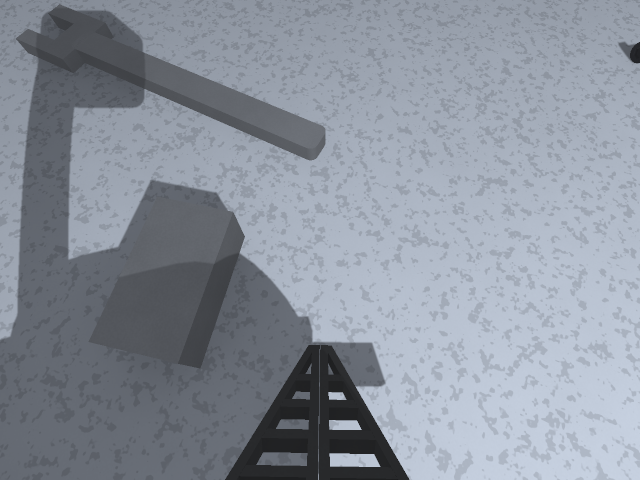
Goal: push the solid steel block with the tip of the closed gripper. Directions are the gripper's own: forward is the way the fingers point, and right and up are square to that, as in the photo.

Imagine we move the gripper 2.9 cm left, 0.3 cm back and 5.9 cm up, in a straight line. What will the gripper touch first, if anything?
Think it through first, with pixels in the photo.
Path of the gripper's tip: (319, 349) to (232, 211)
Height above the table: 1.6 cm to 6.2 cm
Nothing is in the way.
Answer: Nothing

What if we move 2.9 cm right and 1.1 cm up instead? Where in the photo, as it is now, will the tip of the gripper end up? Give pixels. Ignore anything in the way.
(394, 328)

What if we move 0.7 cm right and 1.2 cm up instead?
(339, 325)
